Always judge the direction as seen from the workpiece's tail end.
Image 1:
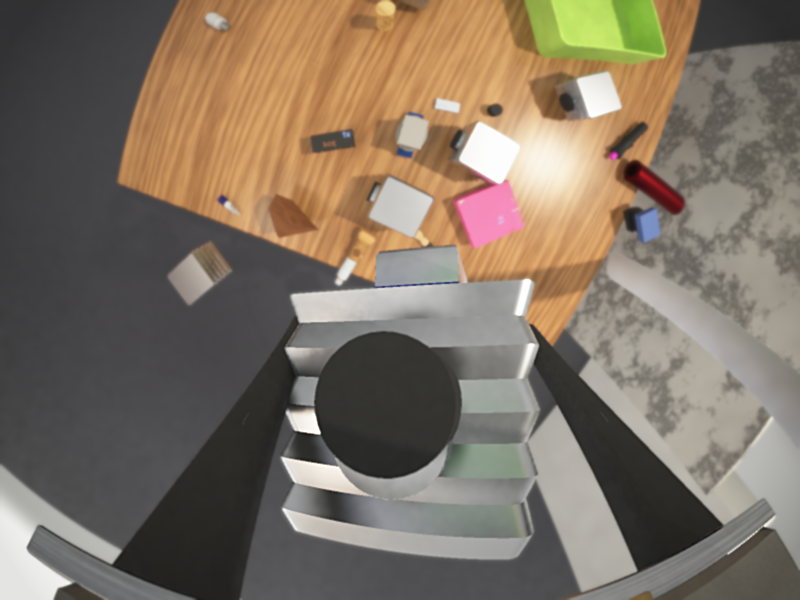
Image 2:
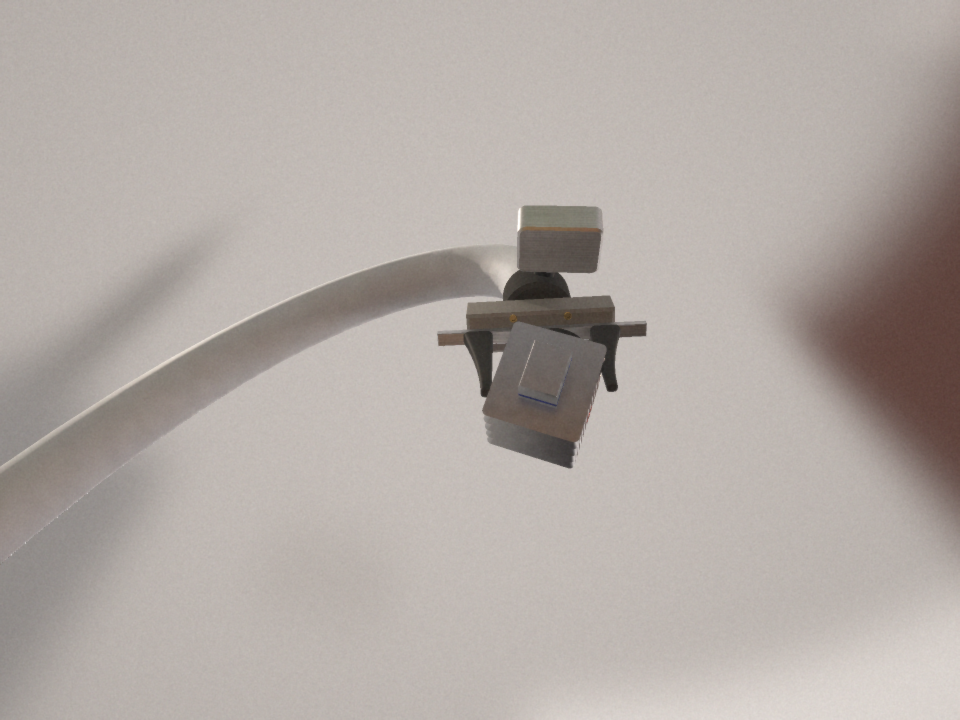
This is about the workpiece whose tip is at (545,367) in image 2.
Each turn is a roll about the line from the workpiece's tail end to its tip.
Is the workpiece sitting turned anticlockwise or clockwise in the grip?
Anticlockwise
